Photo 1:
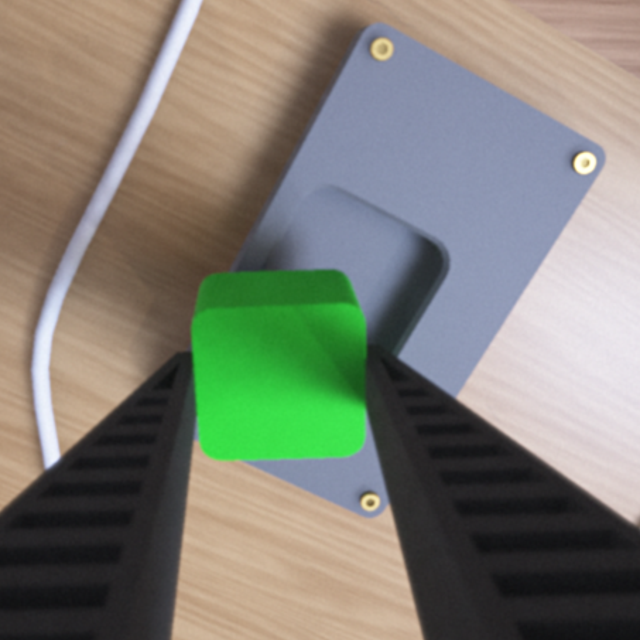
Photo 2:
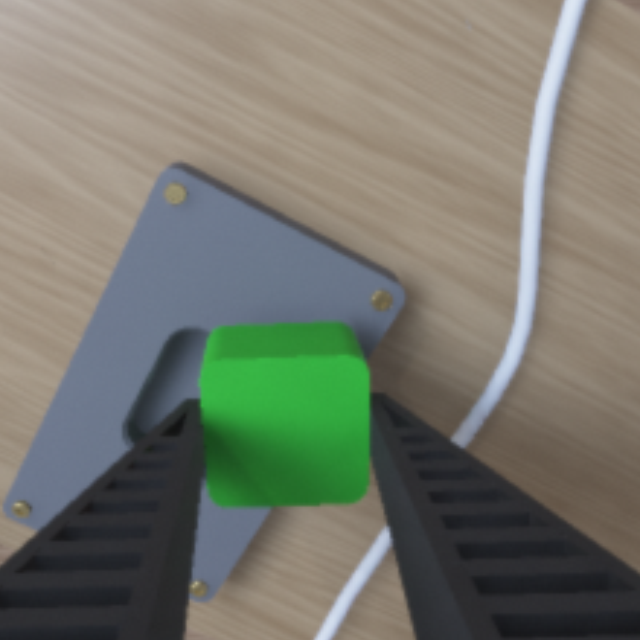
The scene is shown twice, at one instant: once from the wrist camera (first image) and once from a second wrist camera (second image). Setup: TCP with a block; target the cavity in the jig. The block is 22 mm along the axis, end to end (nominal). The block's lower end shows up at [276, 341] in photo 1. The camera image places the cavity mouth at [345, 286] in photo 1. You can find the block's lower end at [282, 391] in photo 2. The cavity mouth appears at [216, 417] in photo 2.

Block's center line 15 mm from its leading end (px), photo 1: [278, 369]
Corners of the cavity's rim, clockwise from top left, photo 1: [314, 179], [455, 253], [374, 385], [238, 319]
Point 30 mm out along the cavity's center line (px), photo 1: [369, 329]
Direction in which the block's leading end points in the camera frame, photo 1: [0.01, -0.29, 0.96]
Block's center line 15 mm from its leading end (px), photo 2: [284, 419]
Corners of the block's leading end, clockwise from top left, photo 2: [205, 326], [355, 320], [355, 454], [214, 458]
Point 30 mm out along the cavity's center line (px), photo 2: [203, 482]
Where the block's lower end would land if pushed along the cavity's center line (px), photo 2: [283, 379]
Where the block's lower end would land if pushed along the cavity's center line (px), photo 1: [274, 331]
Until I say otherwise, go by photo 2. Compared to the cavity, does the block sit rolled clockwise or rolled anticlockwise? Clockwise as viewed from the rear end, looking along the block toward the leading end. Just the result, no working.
Anticlockwise
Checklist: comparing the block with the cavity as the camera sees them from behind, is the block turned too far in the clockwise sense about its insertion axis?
No
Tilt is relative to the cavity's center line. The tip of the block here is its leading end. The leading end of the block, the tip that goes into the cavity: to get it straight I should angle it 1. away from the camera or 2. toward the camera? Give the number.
2
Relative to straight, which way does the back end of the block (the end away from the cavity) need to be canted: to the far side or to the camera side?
Far side
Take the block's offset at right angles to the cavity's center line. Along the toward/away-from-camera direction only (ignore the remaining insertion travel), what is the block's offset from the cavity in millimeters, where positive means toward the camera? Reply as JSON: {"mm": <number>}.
{"mm": 13.4}
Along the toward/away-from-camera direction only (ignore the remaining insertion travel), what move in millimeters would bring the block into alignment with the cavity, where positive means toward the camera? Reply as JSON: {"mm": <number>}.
{"mm": -13.4}
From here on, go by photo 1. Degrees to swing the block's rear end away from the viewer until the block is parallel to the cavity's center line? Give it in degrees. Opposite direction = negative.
-2
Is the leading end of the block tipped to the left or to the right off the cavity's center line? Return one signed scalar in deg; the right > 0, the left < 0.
+3
